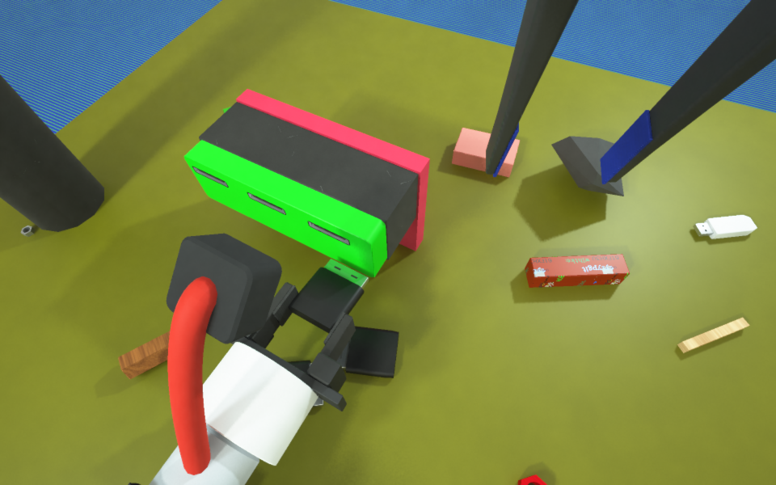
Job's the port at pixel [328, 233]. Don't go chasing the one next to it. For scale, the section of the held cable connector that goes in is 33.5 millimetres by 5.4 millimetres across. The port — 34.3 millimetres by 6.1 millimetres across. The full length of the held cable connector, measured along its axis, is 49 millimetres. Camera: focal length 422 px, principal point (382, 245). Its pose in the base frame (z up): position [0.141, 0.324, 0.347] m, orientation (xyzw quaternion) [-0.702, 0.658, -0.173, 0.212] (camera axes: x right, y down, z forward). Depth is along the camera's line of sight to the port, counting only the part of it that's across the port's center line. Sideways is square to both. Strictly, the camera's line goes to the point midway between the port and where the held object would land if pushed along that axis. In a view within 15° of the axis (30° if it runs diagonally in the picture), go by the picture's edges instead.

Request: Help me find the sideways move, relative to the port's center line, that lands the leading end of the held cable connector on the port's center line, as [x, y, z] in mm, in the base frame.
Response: [8.0, 16.9, 27.6]
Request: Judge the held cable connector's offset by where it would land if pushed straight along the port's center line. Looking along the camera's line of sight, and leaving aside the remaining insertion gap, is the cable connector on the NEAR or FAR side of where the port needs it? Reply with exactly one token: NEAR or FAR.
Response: FAR
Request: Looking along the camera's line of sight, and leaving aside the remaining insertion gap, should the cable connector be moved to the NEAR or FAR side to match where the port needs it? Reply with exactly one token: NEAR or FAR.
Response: NEAR
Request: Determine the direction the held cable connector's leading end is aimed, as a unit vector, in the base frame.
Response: [0.89, -0.43, -0.13]
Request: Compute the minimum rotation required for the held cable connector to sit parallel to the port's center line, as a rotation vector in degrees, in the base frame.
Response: [-3, -7, 1]
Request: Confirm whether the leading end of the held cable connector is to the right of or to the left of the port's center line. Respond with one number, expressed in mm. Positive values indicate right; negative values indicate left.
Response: 28.1
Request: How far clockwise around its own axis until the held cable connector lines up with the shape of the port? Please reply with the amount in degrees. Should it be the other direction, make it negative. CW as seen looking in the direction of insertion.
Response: 0
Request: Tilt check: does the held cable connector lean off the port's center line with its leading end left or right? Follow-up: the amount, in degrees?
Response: right, 3°
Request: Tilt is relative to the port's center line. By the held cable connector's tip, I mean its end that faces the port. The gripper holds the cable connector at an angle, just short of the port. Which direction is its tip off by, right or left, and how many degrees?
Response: Right, 3 degrees
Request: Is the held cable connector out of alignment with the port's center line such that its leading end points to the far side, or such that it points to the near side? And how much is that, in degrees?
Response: far side, 7°
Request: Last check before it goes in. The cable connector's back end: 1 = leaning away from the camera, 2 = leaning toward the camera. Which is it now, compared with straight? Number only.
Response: 2
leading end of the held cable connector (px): (349, 269)
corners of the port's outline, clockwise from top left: (308, 221), (348, 240), (349, 244), (309, 226)
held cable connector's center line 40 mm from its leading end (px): (318, 309)
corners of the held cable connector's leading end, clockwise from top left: (330, 258), (368, 277), (368, 281), (331, 262)
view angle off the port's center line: 67°
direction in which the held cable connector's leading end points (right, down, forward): [0.50, -0.67, 0.55]
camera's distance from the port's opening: 30.5 cm
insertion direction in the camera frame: [0.49, -0.75, 0.44]
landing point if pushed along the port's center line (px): (354, 262)
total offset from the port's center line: 33.3 mm
